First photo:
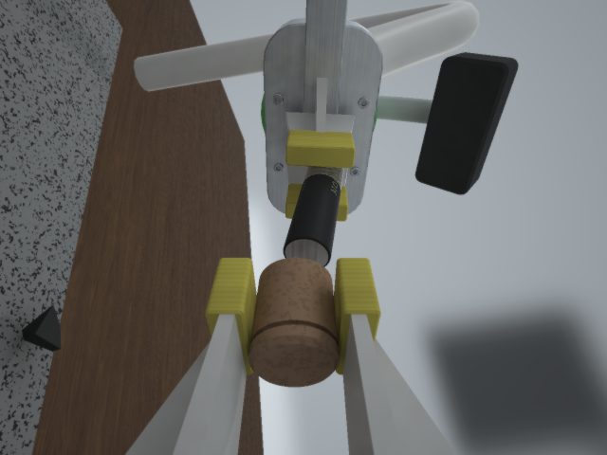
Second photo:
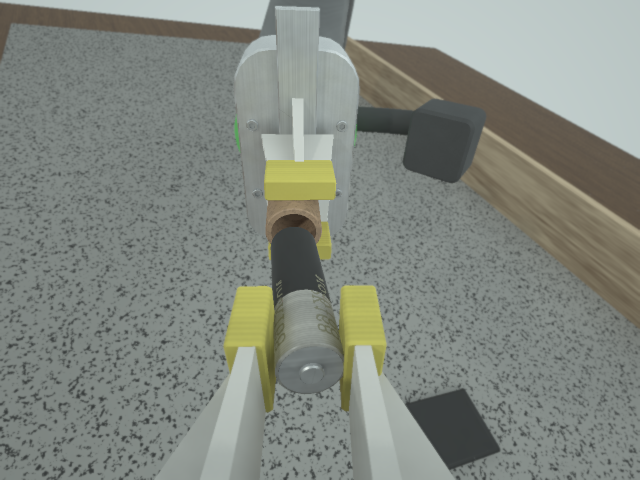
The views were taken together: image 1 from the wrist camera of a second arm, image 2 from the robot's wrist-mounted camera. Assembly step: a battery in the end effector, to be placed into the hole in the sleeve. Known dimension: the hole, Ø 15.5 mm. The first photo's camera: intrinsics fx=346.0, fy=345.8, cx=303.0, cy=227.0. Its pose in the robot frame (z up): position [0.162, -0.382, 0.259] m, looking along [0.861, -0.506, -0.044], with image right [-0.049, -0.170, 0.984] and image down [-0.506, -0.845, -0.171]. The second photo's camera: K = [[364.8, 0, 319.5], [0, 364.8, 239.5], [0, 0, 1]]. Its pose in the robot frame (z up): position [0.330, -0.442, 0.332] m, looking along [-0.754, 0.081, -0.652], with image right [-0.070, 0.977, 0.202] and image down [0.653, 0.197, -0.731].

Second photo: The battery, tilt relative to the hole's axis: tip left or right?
left
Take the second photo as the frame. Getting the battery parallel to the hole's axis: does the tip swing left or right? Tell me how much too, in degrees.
right, 4 degrees
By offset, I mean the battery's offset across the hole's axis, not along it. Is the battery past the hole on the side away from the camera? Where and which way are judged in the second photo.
No
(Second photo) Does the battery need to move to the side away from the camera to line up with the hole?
Yes
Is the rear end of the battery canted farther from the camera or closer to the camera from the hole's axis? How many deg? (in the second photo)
closer, 10 degrees
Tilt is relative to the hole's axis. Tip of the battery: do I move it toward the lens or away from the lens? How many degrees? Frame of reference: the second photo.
Toward the lens, 10°
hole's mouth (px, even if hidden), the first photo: [295, 283]
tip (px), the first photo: [306, 255]
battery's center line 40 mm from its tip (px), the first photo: [323, 179]
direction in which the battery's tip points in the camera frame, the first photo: [-0.17, 0.66, -0.73]
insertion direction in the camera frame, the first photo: [0.00, 0.62, -0.79]
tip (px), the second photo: [293, 246]
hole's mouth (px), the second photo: [293, 232]
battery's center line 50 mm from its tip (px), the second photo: [311, 370]
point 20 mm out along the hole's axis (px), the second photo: [294, 272]
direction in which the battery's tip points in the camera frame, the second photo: [-0.13, -0.48, 0.87]
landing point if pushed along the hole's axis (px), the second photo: [293, 225]
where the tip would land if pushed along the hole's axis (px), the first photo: [306, 283]
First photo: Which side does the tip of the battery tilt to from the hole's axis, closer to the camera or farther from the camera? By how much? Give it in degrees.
farther, 4 degrees
